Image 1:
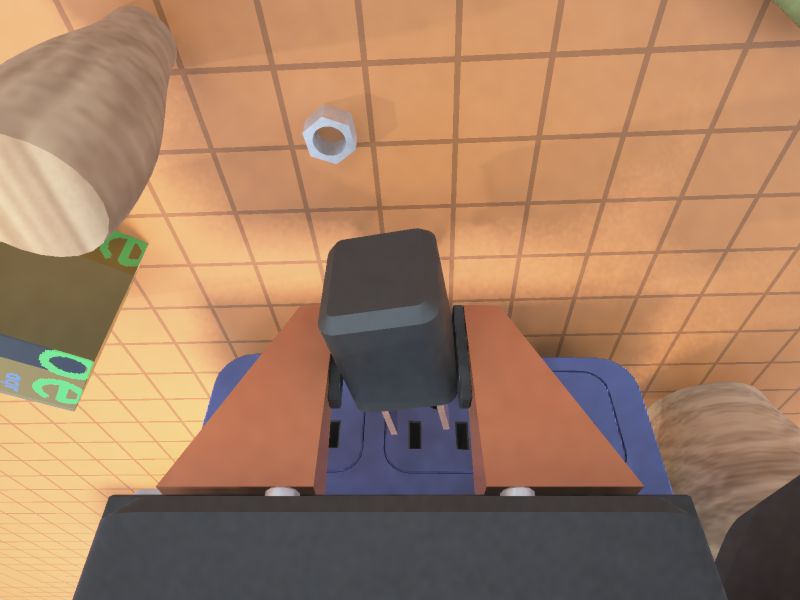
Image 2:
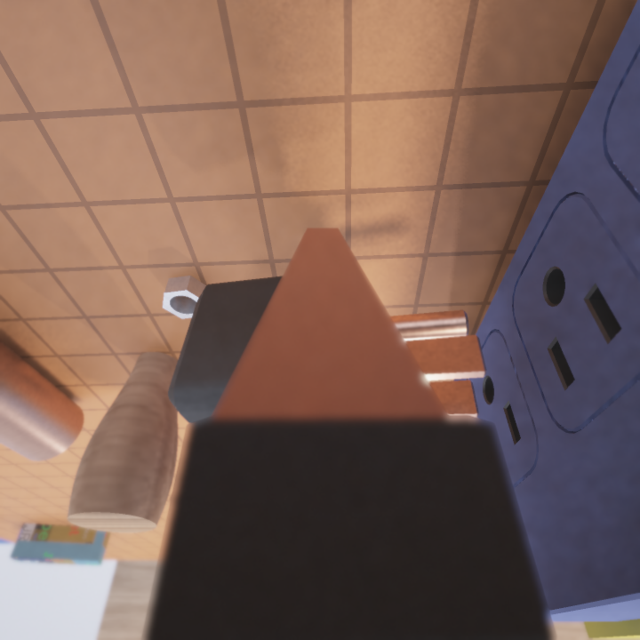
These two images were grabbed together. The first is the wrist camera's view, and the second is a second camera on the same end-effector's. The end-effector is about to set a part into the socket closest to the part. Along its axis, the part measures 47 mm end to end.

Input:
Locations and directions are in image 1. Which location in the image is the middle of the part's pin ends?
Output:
(419, 403)

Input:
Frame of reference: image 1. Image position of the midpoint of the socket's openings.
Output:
(437, 417)

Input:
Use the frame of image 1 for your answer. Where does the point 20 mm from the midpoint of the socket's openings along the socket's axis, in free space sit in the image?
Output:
(442, 378)

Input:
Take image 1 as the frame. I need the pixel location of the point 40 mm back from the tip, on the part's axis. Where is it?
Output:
(384, 294)

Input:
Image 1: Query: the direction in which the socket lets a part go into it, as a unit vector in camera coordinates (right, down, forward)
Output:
[0.00, 0.65, 0.76]

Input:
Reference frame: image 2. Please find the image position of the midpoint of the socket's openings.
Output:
(566, 313)

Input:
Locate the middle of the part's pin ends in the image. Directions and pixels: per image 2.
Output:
(472, 351)

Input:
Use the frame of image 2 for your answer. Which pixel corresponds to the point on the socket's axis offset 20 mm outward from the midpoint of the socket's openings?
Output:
(439, 313)

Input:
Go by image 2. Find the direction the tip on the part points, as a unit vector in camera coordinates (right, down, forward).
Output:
[0.98, -0.09, -0.19]

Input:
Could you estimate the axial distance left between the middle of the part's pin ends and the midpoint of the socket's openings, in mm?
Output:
14.0 mm

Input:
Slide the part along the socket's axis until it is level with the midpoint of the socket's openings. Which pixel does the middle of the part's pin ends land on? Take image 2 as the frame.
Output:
(559, 351)

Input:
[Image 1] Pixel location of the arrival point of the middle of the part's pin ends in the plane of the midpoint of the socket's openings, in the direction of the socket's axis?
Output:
(418, 429)

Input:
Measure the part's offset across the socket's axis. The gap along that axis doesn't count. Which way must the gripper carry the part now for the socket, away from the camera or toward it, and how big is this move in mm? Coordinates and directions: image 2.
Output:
Toward the camera, 2.2 mm.

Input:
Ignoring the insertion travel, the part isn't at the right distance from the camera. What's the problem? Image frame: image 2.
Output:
It's too far from the camera.

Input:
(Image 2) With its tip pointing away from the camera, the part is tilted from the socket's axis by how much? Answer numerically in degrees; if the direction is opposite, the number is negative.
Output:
-11

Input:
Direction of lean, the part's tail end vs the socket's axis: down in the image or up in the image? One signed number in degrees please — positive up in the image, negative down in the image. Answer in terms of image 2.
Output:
-5

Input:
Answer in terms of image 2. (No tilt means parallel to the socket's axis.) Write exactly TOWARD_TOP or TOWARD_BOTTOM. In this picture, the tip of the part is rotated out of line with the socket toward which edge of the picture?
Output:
TOWARD_TOP

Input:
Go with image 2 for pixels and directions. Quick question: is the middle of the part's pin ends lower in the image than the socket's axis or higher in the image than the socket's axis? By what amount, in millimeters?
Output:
lower, 6.0 mm

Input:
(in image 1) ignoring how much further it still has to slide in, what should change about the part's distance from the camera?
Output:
make it farther

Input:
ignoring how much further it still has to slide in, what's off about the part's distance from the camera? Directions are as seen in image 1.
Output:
it's too close
